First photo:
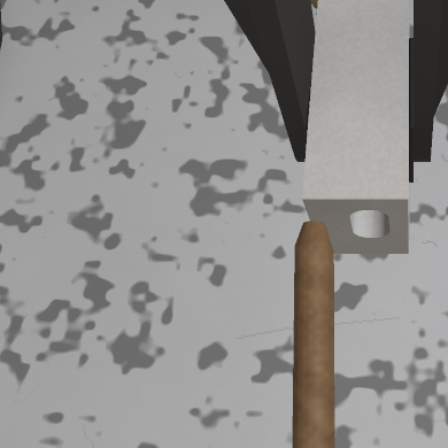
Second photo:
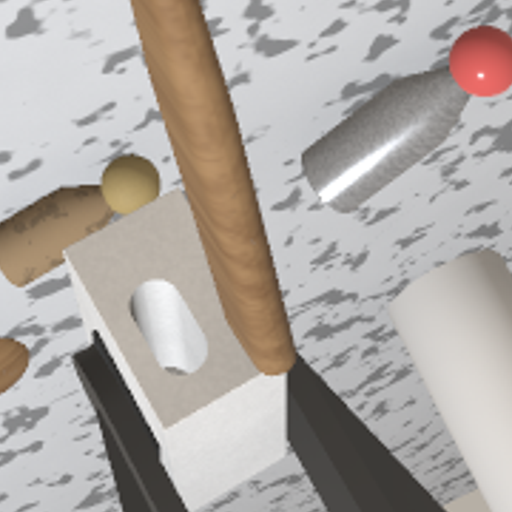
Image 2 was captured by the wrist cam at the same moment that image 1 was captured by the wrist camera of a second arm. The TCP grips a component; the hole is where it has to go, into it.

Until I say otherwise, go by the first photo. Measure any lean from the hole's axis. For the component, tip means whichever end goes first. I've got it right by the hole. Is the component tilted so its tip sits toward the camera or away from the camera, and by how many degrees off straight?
Tip toward the camera, 10°
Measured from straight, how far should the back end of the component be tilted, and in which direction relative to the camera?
10°, toward the camera
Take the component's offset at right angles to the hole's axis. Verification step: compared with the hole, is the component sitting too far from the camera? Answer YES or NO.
NO
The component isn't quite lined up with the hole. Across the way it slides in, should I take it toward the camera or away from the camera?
away
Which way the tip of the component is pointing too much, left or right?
It points too much to the left.
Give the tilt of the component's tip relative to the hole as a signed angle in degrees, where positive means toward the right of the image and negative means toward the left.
-3°
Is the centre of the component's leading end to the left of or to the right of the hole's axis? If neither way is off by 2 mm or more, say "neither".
left
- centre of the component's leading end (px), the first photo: (315, 225)
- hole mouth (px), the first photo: (370, 224)
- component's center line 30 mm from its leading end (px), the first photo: (314, 420)
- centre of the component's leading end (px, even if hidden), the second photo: (264, 349)
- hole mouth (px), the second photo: (168, 326)
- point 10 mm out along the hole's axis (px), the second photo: (163, 298)
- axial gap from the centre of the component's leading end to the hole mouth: 4.1 mm
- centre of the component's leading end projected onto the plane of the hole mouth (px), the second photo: (265, 359)
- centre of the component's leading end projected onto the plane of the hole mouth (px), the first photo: (316, 202)
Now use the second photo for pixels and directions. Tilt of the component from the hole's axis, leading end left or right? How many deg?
right, 6°
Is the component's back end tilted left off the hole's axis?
yes
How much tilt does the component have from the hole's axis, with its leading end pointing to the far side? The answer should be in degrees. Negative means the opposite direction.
-9
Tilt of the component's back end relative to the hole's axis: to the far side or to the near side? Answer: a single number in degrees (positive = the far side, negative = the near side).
9
